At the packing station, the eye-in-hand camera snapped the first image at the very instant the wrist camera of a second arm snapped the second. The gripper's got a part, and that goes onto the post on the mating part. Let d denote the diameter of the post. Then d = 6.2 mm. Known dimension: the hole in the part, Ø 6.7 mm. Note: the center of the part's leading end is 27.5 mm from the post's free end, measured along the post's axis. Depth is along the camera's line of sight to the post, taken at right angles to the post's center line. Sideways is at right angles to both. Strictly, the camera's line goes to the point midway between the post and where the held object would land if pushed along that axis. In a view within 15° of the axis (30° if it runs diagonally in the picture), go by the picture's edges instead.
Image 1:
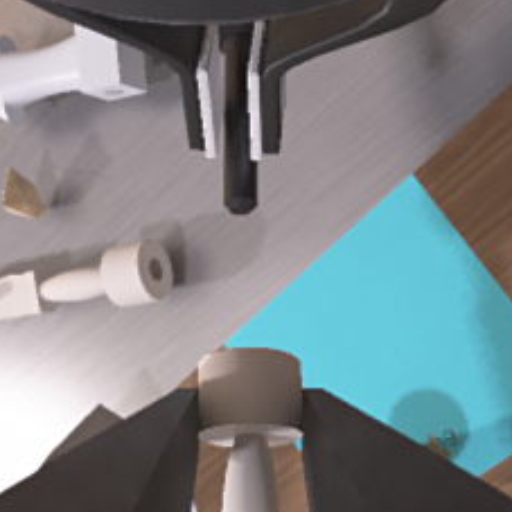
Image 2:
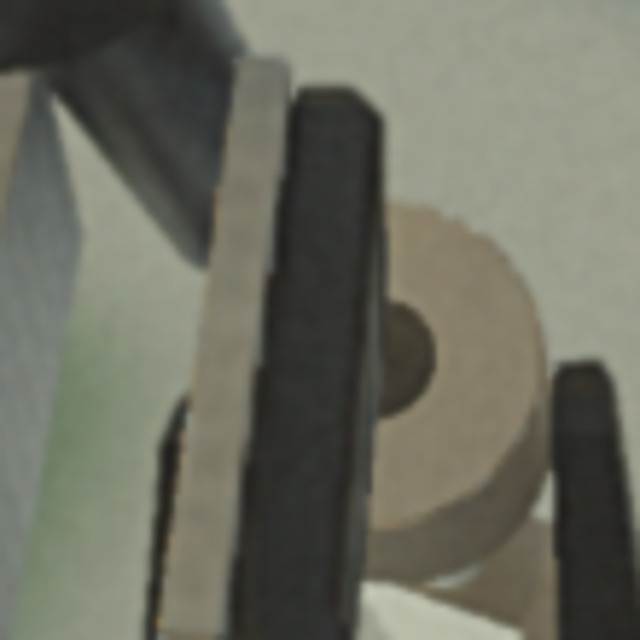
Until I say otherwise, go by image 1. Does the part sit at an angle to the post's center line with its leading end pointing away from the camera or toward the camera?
Away
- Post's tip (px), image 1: (240, 211)
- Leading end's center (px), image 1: (250, 363)
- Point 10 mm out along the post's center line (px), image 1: (240, 265)
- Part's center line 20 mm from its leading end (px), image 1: (250, 478)
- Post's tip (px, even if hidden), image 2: (245, 211)
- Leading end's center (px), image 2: (372, 358)
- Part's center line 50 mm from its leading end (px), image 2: (461, 574)
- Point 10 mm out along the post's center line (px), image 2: (285, 275)
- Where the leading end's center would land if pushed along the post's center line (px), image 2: (287, 207)
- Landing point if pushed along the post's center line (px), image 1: (250, 211)
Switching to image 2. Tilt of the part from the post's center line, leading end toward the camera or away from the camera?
Away
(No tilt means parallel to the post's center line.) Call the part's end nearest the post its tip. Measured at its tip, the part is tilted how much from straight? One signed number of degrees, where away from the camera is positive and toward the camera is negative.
+5°
